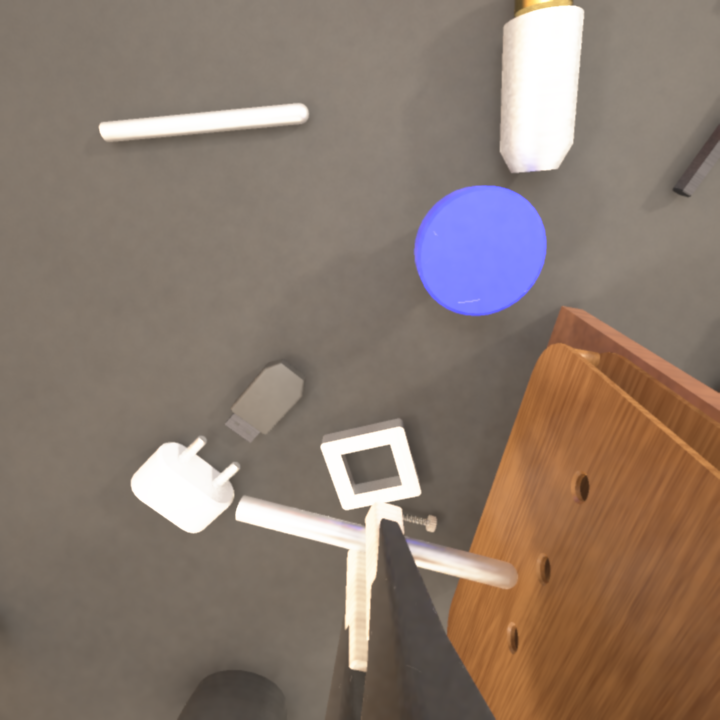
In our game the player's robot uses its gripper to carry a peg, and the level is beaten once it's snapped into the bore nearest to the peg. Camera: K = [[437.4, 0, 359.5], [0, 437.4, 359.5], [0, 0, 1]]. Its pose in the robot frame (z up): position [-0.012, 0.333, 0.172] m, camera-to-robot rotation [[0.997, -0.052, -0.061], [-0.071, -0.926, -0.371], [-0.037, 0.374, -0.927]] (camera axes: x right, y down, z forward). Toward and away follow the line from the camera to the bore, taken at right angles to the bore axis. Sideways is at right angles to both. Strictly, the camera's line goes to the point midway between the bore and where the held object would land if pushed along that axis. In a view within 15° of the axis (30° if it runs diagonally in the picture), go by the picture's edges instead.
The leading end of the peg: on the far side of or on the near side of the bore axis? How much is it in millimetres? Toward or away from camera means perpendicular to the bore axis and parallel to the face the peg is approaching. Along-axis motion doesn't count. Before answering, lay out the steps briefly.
Tip at [516, 578], bore at [543, 569]
Gap along the axis ≈ 11.2 mm
Pushed straight in, it lands at [560, 585]
Its miss has a component of 16.8 px to the near side
Scale that way ≈ 1.92 px/mm
Offset = 16.8 / 1.92 = 8.8 mm
Answer: 8.8 mm to the near side

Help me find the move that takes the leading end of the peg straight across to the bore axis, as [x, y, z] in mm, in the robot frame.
[-1.0, -3.9, -8.4]

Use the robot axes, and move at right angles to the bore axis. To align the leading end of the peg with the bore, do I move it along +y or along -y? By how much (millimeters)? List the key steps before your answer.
Move toward the bottom of the picture ≈ -3.1 mm, along [-0.17, -0.69, 0.70]
Move to the far side ≈ 8.8 mm, along [-0.17, -0.68, -0.71]
y: -3.1 × -0.69 + 8.8 × -0.68 = -3.8 mm
Answer: 3.8 mm -y

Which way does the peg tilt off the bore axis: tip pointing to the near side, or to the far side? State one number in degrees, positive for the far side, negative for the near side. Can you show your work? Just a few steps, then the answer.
If it were straight, the peg would be seen about 67° from end-on
It's seen about 69° from end-on
Its rear end leans 69 - 67 = 2° to the far side, so its tip points to the near side
Answer: -2

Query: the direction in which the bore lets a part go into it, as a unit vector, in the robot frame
[0.97, -0.24, 0.00]

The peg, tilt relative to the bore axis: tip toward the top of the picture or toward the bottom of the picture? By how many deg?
5 degrees down

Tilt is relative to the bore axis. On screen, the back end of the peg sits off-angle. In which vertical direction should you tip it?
Down

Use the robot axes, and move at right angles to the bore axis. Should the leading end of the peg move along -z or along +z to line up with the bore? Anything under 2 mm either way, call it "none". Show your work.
Move toward the bottom of the picture ≈ -3.1 mm, along [-0.17, -0.69, 0.70]
Move to the far side ≈ 8.8 mm, along [-0.17, -0.68, -0.71]
z: -3.1 × 0.7 + 8.8 × -0.71 = -8.4 mm
Answer: -z

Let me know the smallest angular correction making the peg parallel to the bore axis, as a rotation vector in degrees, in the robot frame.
[1, 5, 2]

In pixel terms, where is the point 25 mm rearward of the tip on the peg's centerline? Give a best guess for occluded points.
[419, 553]

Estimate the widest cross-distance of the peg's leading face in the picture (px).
12

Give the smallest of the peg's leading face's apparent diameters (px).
4

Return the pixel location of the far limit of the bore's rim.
[537, 568]

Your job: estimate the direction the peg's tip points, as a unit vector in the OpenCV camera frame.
[0.97, 0.23, -0.04]

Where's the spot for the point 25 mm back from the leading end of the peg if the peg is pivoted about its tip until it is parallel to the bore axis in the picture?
[418, 562]

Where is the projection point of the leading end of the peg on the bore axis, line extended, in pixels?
[503, 562]
